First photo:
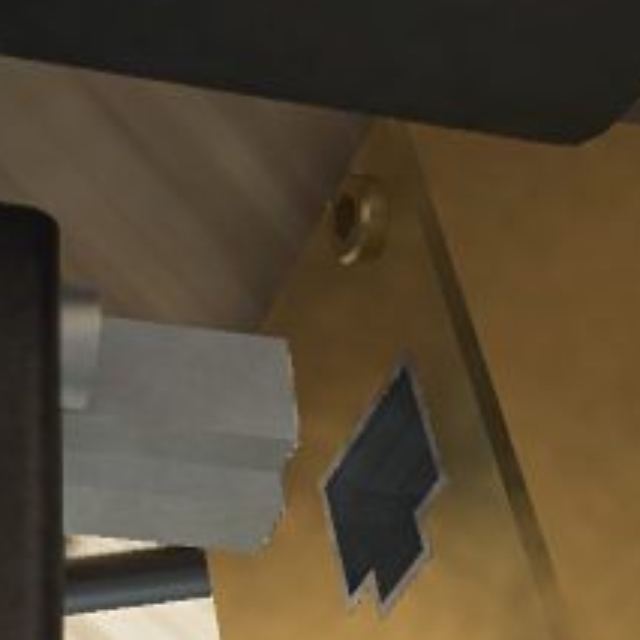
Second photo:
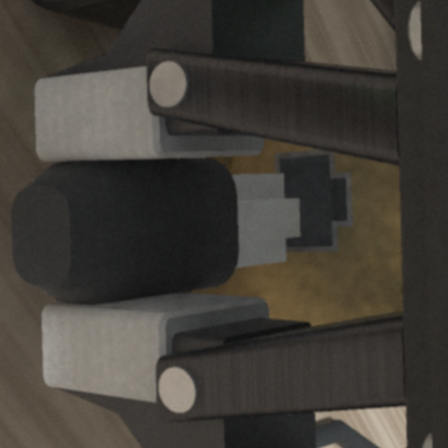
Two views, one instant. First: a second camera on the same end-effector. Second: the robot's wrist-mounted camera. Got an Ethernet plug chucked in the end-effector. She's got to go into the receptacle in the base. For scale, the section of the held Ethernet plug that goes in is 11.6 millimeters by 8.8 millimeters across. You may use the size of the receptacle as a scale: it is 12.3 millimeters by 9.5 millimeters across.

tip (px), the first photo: [265, 445]
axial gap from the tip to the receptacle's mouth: 5 mm
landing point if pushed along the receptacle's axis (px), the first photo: [351, 452]
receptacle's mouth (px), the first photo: [378, 482]
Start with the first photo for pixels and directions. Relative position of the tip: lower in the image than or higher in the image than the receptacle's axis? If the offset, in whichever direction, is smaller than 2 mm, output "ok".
ok
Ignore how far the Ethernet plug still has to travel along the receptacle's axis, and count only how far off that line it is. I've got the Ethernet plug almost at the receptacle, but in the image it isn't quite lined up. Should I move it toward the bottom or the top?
bottom
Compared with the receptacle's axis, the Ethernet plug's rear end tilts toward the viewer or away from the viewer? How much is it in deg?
5.2° away
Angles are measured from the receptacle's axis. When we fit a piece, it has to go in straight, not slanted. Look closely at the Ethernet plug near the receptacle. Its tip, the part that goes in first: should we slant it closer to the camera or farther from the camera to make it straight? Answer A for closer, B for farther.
B
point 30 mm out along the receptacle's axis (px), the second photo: [183, 195]
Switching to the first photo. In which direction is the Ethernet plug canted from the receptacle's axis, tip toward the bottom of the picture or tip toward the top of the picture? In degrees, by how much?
1.7° down
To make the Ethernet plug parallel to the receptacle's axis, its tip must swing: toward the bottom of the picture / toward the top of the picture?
up
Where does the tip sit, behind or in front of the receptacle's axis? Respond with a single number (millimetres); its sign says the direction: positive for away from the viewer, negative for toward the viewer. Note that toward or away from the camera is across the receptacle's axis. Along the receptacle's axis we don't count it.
4
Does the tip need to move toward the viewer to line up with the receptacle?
yes
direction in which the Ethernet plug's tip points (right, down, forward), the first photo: [0.98, 0.14, 0.14]
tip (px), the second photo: [264, 217]
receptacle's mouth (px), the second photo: [305, 201]
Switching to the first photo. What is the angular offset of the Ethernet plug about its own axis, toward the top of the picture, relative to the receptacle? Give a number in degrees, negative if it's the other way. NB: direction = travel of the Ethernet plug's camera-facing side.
-2.5
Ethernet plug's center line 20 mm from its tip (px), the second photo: [171, 224]
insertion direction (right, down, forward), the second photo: [0.69, 0.03, 0.73]
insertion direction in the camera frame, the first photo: [0.96, 0.13, 0.23]
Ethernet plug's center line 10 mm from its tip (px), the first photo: [95, 425]
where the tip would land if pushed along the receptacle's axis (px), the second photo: [284, 217]
